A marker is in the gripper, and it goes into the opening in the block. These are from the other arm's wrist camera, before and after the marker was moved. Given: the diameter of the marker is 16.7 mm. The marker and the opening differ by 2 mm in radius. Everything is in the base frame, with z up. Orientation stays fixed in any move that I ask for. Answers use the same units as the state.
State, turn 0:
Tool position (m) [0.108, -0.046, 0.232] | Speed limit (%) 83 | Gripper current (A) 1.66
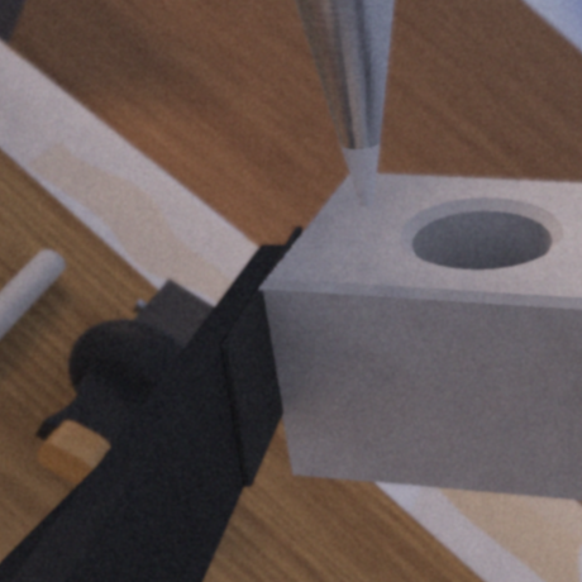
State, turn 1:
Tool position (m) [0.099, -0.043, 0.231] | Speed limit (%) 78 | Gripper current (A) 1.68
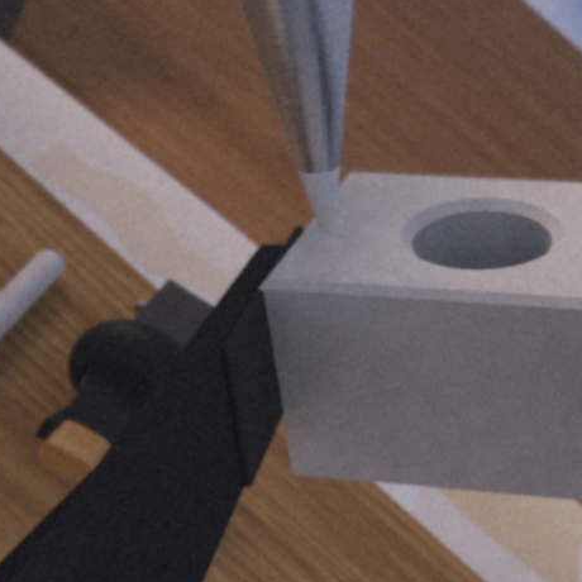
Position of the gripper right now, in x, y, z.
[0.099, -0.043, 0.231]

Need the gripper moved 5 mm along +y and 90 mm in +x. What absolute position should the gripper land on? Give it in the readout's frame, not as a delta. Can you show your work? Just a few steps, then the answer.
Now at [0.099, -0.043, 0.231]
Move by [0.090, 0.005, 0.000]
x: 0.099 + 0.090 = 0.189
y: -0.043 + 0.005 = -0.038
z: 0.231 + 0.000 = 0.231
Answer: [0.189, -0.038, 0.231]

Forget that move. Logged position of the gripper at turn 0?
[0.108, -0.046, 0.232]

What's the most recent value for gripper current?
1.68 A
